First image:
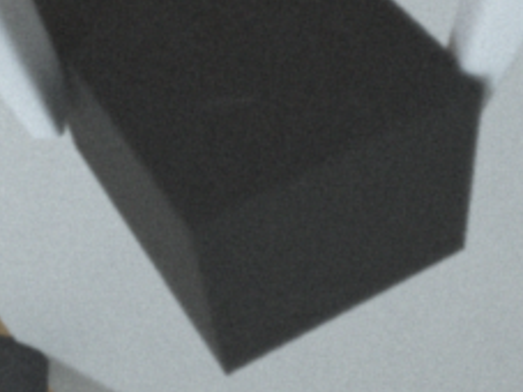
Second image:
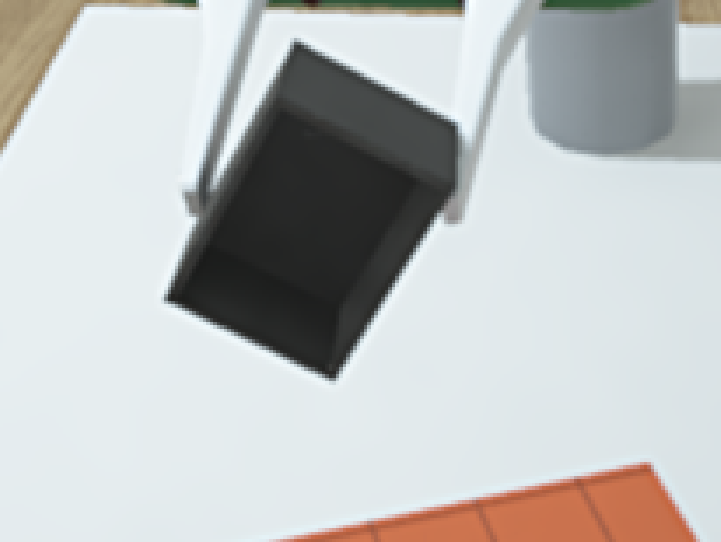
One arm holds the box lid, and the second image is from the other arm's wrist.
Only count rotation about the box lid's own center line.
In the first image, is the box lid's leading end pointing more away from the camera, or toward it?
Away
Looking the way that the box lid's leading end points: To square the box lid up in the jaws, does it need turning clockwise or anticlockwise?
Clockwise
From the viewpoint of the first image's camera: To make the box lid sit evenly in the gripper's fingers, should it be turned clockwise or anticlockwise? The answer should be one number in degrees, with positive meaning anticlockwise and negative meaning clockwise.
-30
